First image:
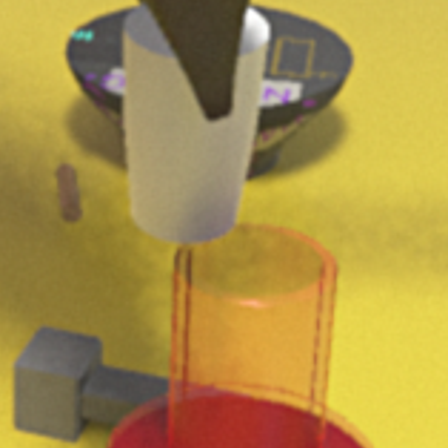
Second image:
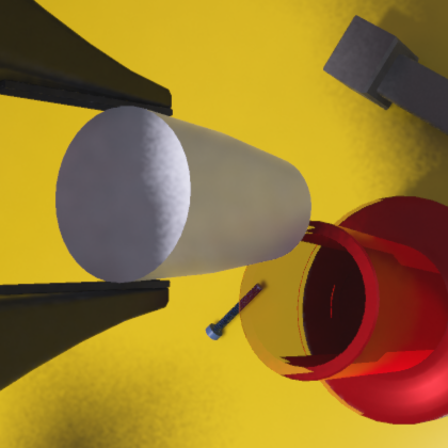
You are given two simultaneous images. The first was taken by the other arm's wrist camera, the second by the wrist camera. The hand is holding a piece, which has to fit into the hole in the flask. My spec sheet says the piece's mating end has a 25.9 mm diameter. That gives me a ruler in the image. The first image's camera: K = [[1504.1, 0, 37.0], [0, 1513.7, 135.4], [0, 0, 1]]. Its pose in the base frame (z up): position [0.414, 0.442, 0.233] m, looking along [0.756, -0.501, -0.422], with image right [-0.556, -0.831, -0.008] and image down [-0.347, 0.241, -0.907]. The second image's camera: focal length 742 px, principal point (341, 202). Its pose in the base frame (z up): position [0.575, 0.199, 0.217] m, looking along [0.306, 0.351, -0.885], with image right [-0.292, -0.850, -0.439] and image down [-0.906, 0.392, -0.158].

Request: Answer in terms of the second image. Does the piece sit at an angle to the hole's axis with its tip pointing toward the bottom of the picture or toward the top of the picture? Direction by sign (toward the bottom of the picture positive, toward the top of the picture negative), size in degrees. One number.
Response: -6

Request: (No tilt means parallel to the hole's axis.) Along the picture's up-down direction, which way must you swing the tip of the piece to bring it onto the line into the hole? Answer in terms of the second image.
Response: Downward

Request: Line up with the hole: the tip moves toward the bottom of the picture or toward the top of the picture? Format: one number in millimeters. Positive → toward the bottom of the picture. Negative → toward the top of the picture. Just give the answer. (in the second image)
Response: 16.6

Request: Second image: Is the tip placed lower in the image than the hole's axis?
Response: no

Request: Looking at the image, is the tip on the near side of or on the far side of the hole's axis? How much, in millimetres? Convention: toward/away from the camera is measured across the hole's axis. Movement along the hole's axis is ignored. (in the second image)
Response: far side, 11.9 mm
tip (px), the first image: (183, 213)
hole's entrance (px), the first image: (255, 260)
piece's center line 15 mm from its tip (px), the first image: (188, 150)
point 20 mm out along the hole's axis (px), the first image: (261, 168)
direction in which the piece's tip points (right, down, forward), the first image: [-0.01, 0.86, 0.51]
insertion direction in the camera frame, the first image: [0.01, 0.91, 0.42]
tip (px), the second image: (265, 208)
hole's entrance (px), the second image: (305, 299)
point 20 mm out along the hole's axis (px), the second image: (250, 294)
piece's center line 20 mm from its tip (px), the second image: (206, 202)
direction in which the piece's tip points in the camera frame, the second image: [0.45, 0.06, 0.89]
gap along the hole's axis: 2.1 mm
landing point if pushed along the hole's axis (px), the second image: (271, 209)
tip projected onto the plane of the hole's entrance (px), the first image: (183, 222)

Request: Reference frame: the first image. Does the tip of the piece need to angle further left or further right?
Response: Further right

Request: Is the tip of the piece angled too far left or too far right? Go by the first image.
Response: Too far left
